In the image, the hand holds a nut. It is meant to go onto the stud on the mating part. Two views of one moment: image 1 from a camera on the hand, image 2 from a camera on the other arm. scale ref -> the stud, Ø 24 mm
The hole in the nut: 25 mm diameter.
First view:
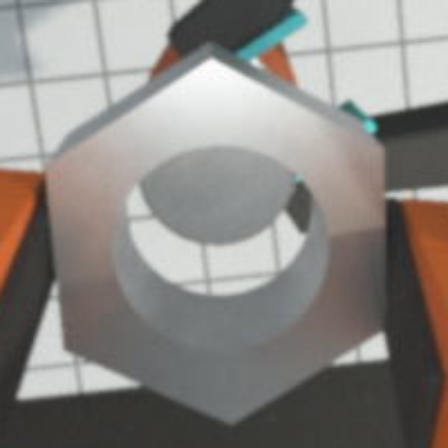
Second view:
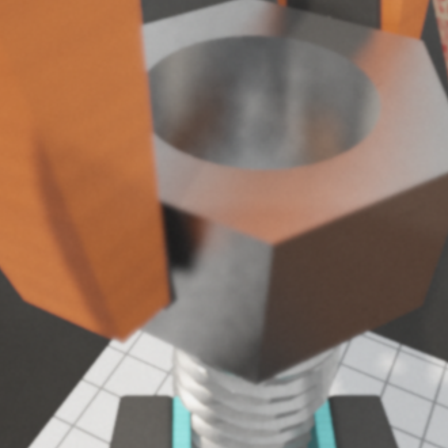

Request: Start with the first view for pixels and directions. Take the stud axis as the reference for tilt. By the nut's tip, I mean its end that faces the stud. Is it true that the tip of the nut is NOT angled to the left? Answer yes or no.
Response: no
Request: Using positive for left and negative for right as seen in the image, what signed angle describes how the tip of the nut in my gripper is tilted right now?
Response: 1.8°
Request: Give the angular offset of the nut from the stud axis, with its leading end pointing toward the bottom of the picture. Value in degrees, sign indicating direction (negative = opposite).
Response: 0.4
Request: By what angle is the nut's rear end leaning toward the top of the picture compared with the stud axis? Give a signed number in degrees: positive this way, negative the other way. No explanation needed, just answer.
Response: 0.4
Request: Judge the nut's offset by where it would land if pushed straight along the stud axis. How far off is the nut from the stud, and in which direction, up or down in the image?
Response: 2.4 mm down
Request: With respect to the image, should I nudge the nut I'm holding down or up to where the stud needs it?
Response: up
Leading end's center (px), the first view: (219, 207)
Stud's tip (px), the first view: (216, 171)
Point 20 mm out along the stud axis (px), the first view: (213, 206)
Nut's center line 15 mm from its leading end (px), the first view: (221, 238)
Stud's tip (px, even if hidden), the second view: (258, 306)
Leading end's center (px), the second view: (246, 239)
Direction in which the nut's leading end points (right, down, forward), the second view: [0.01, 0.68, 0.73]
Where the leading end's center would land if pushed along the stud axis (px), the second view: (241, 302)
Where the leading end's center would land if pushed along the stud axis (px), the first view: (221, 187)
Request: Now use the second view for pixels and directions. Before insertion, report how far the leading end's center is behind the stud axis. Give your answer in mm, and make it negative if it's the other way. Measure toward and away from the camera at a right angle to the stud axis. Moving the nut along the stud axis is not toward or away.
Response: 0.4
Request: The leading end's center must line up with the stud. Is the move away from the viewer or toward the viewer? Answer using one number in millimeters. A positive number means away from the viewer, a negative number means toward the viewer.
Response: -0.4
